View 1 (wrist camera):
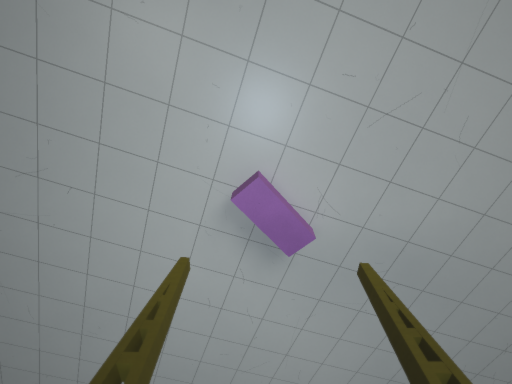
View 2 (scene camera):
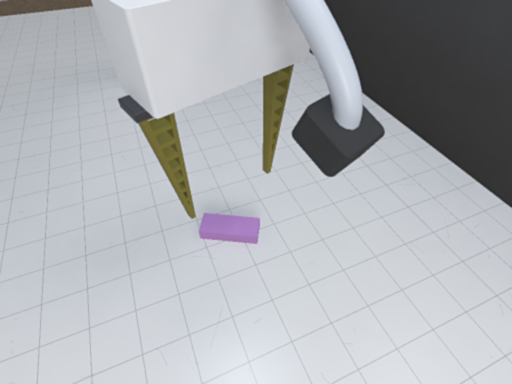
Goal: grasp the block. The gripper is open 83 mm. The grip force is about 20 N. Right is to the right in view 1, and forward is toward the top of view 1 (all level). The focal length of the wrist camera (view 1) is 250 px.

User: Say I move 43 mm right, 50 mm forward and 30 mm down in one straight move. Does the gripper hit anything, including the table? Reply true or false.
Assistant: false

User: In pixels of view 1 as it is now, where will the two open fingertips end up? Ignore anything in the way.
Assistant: (275, 149) and (434, 153)

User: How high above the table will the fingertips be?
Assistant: 34 mm

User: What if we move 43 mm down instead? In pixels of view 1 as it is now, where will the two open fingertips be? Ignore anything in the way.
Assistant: (206, 219) and (334, 223)
